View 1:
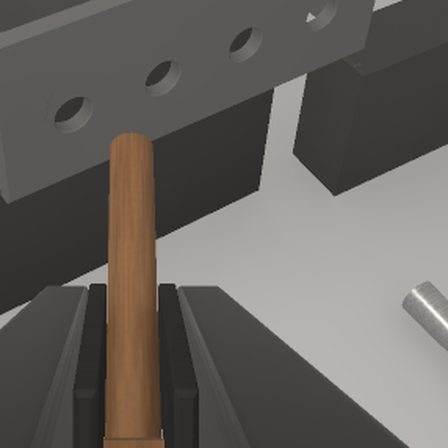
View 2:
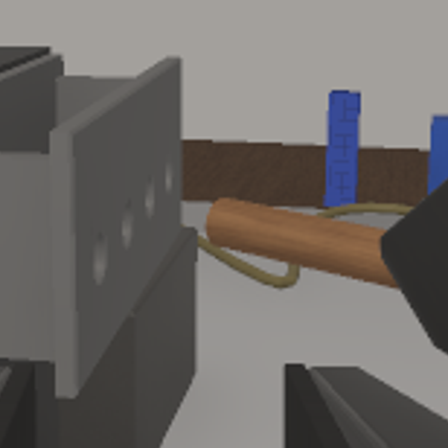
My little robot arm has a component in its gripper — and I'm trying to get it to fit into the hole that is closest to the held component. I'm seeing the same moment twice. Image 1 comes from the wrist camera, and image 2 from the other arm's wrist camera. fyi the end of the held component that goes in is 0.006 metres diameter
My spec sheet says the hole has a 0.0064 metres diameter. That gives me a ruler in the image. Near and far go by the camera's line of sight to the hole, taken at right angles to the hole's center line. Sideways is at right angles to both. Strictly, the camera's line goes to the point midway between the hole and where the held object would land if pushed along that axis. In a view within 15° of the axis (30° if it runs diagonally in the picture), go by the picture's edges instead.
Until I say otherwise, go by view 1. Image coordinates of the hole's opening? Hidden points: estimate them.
[73, 115]
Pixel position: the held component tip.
[131, 148]
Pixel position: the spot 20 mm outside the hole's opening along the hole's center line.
[143, 198]
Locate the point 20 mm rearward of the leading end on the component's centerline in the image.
[132, 262]
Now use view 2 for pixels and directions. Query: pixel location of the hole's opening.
[100, 257]
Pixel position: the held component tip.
[221, 222]
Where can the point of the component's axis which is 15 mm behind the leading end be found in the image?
[325, 244]
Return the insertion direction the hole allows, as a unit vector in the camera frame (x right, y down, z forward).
[-0.98, -0.04, 0.18]
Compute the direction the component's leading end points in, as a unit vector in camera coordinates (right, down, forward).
[-0.74, -0.16, 0.65]
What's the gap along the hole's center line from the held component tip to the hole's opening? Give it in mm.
14.8 mm
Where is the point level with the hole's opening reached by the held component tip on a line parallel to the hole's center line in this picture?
[102, 216]
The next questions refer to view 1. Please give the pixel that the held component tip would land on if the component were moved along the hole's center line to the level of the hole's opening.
[79, 88]
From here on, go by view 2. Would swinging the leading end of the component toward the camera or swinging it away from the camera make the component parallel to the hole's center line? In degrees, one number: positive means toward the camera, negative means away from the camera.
31
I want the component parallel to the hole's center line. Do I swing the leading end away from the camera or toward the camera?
toward
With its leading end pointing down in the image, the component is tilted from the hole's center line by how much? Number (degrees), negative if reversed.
-8
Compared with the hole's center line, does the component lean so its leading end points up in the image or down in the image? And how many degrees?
up, 8°
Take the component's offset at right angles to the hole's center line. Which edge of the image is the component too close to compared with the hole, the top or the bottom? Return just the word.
top
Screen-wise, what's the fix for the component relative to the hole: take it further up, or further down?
Take it further down on the screen.
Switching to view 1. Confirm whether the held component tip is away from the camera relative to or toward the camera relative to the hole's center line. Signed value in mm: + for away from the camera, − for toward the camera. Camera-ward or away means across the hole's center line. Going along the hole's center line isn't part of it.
-3.8
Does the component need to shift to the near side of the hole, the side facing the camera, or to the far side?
far
